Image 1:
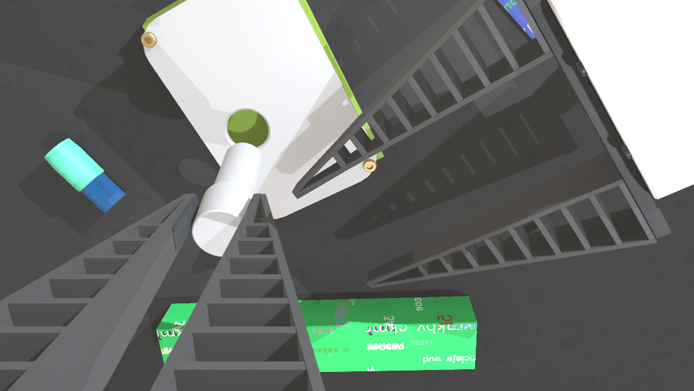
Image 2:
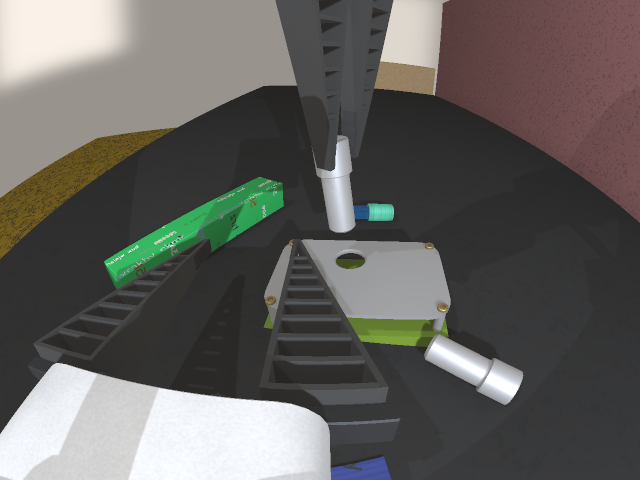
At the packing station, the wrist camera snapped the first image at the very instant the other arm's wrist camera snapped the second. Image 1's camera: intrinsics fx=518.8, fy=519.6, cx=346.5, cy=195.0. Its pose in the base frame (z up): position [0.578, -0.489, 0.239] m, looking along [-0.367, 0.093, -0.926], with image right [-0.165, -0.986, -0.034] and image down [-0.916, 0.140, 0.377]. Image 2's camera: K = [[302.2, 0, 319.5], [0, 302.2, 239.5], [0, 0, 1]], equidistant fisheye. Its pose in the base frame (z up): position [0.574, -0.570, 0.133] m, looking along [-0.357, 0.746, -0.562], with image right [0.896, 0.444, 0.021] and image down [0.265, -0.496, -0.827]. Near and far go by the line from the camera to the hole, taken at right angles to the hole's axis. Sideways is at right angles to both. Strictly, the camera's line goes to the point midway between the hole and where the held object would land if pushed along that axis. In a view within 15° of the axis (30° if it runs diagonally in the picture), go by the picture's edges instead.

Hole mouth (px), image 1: (247, 130)
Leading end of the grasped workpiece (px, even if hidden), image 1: (244, 157)
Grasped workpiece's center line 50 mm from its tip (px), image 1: (222, 232)
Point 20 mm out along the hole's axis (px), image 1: (239, 147)
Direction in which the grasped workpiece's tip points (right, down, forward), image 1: [-0.02, -0.54, 0.84]
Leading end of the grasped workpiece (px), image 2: (342, 228)
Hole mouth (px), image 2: (350, 258)
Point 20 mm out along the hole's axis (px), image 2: (349, 230)
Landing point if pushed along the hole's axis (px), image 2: (343, 258)
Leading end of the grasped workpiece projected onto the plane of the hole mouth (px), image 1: (252, 137)
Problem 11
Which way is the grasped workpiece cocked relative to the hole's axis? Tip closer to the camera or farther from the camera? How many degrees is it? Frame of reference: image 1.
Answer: Closer, 5°
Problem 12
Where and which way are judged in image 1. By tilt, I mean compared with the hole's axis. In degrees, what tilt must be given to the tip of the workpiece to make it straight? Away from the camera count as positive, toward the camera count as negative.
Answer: +5°
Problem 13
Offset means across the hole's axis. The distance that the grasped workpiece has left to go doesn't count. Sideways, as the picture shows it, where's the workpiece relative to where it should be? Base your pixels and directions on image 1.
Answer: Too far right
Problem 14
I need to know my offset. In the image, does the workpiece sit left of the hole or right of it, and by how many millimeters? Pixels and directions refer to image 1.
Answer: Right of it, 3.5 mm
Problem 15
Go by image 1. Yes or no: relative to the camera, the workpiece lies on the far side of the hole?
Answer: Yes
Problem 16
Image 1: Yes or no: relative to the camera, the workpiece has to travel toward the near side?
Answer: Yes
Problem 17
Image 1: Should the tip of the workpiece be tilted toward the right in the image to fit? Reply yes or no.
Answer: yes
